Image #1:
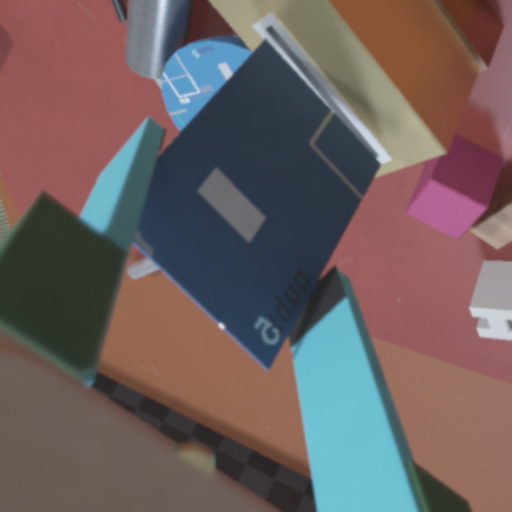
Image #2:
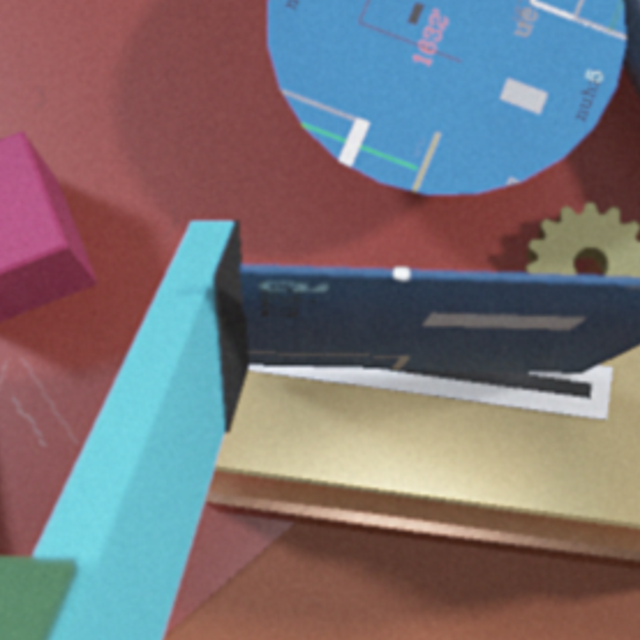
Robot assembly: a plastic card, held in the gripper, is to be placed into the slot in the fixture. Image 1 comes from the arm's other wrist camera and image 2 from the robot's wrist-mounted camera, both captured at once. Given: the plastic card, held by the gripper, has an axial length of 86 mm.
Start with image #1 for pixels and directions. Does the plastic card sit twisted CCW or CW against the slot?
It sits twisted 7° CCW.
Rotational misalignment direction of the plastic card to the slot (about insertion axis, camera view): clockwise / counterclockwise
counterclockwise
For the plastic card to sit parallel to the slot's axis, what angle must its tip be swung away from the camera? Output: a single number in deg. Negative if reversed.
-5
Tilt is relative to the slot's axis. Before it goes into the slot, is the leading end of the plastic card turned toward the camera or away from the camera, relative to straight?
away
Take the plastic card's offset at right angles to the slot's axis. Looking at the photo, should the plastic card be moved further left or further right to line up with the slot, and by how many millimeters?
Further left, 1 mm
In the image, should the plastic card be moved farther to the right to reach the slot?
No
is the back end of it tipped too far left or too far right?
left
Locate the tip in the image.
(324, 102)
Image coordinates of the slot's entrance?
(324, 95)
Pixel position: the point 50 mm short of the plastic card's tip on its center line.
(255, 201)
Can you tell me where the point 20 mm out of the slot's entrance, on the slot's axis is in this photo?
(301, 135)
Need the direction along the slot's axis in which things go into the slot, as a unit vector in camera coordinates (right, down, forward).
[0.44, -0.71, 0.55]
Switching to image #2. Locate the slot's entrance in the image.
(422, 367)
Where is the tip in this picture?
(417, 367)
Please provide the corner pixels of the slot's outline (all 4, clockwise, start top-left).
(254, 335), (593, 382), (591, 399), (251, 352)
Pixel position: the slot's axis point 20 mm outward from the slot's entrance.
(426, 343)
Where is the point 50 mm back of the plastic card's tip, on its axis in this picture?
(458, 324)
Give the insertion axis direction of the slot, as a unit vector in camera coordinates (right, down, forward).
[-0.06, 0.23, 0.97]
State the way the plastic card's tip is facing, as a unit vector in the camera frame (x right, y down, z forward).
[-0.14, 0.16, 0.98]
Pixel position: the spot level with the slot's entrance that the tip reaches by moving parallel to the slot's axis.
(417, 371)
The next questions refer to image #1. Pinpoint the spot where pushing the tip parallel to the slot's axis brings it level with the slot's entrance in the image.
(328, 96)
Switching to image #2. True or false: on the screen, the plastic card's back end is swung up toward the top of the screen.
False
